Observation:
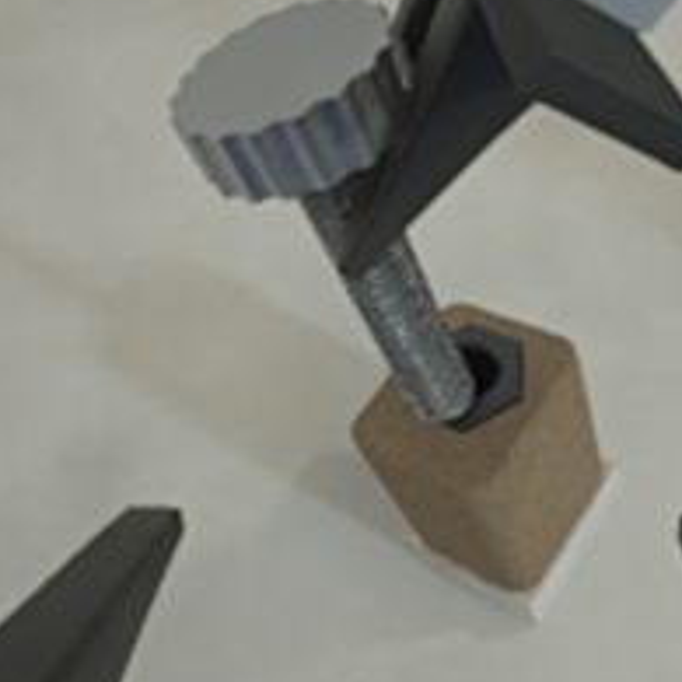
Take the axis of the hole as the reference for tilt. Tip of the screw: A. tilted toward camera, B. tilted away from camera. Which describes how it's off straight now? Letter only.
B
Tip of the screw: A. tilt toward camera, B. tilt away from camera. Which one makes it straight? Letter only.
A
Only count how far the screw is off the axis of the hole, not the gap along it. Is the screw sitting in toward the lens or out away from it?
in
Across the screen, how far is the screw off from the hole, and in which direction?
7.6 mm to the left
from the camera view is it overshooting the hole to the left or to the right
to the left
